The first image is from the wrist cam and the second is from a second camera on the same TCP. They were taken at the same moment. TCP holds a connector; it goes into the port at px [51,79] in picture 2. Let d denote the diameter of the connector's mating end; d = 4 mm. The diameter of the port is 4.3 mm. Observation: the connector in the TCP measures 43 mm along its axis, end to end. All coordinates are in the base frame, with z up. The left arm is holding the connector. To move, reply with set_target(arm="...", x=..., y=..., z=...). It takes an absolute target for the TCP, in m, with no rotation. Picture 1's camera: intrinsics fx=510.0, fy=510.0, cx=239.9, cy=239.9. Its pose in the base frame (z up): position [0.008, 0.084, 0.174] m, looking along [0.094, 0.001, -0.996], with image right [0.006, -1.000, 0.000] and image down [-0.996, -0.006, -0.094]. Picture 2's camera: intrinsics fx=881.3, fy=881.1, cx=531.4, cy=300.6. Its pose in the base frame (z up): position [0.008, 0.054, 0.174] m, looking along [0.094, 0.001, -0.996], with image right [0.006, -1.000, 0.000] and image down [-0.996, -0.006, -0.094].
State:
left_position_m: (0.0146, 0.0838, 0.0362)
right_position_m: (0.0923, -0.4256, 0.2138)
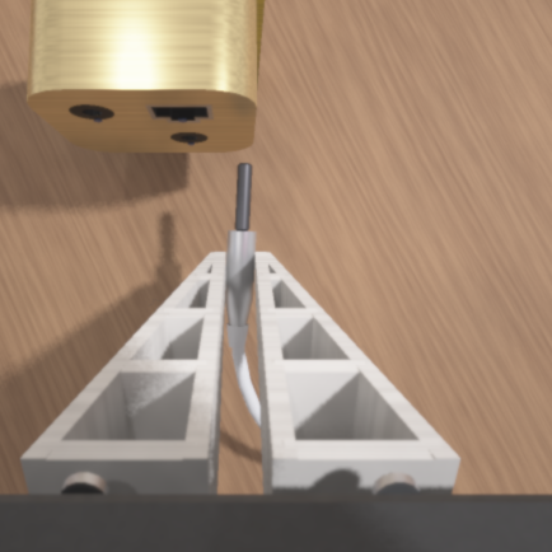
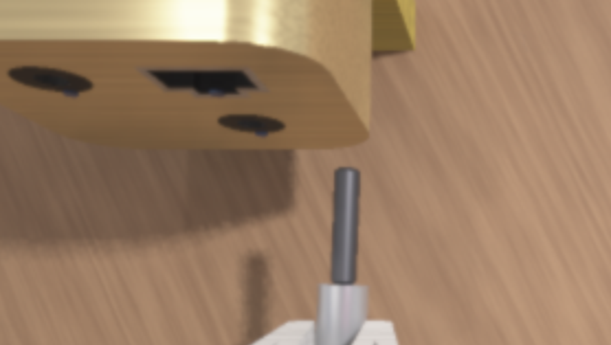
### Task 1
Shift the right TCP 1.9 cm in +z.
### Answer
set_target(arm="right", x=0.0923, y=-0.4256, z=0.2328)
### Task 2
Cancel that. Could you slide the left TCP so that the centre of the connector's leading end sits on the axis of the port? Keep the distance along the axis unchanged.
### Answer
set_target(arm="left", x=0.0144, y=0.1189, z=0.0561)
